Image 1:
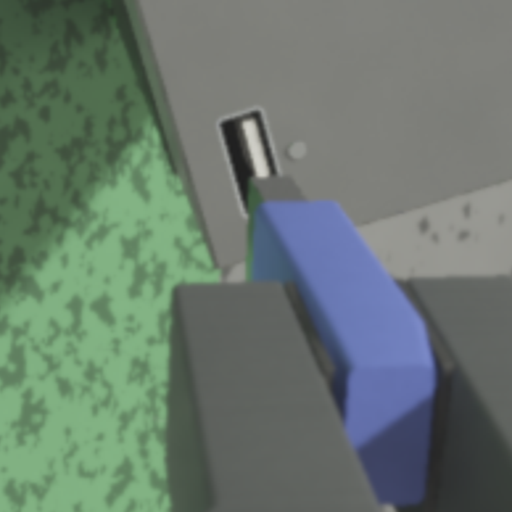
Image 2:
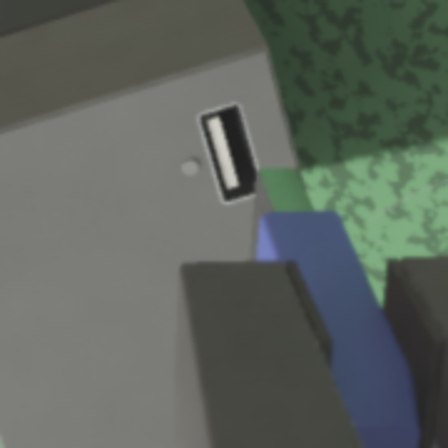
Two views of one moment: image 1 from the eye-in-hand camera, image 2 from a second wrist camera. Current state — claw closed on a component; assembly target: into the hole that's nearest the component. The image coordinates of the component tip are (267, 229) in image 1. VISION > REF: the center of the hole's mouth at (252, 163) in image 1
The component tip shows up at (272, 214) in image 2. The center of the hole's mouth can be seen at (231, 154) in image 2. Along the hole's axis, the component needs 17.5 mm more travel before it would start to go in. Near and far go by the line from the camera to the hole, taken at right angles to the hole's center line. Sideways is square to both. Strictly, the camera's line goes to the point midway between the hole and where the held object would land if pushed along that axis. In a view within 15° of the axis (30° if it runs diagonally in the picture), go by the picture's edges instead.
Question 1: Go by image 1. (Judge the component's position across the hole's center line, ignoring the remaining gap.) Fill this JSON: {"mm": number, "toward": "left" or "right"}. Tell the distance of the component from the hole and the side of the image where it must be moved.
{"mm": 1.7, "toward": "right"}
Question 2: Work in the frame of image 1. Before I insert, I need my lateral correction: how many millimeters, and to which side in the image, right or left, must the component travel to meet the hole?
1.7 mm, right
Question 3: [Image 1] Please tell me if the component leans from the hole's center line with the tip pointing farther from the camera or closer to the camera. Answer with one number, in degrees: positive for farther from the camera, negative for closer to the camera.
3
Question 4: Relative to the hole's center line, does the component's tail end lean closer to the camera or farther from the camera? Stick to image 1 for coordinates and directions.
Closer
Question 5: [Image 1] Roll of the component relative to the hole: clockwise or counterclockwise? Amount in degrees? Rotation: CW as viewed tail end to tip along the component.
17 degrees clockwise
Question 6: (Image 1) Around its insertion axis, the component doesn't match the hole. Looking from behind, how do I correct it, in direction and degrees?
Counter-clockwise by 17°
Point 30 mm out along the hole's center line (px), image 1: (310, 275)
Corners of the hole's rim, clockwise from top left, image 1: (218, 121), (260, 108), (286, 203), (245, 216)
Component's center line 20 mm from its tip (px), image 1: (311, 304)
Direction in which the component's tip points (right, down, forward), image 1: [-0.03, -0.33, 0.94]
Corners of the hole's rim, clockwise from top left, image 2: (198, 115), (238, 103), (262, 191), (224, 203)
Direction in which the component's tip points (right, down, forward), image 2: [-0.03, -0.48, 0.88]
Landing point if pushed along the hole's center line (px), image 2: (244, 149)
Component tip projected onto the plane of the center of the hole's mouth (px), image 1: (238, 167)
